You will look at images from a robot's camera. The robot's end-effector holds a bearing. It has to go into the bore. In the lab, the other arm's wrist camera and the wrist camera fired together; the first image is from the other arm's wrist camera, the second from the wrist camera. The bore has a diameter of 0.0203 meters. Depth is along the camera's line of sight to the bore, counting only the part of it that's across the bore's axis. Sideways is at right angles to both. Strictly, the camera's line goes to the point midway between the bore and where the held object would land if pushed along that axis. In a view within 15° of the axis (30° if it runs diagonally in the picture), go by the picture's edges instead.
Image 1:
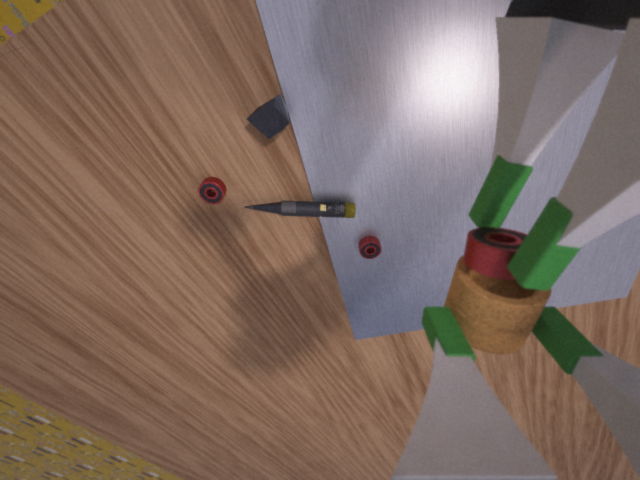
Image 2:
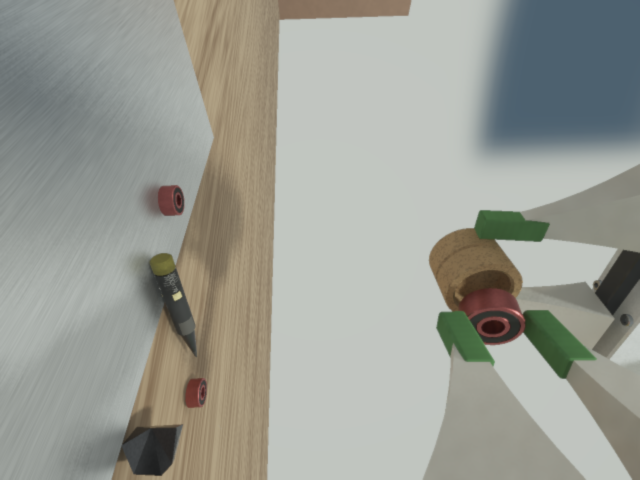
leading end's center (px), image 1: (496, 264)
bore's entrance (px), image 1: (502, 274)
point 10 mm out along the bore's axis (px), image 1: (512, 250)
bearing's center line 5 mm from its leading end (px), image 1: (500, 250)
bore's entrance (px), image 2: (483, 292)
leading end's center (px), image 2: (487, 308)
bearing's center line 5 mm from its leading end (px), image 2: (490, 318)
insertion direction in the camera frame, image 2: [-0.01, -0.58, 0.81]
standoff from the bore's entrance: 4.8 mm
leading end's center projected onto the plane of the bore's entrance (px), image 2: (482, 298)
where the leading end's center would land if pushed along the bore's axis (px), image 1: (492, 275)
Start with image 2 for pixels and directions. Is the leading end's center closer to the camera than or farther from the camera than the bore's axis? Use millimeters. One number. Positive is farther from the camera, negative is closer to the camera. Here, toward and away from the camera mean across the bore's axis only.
3.1
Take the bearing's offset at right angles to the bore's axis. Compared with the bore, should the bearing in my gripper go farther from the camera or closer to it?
It should go closer to the camera.
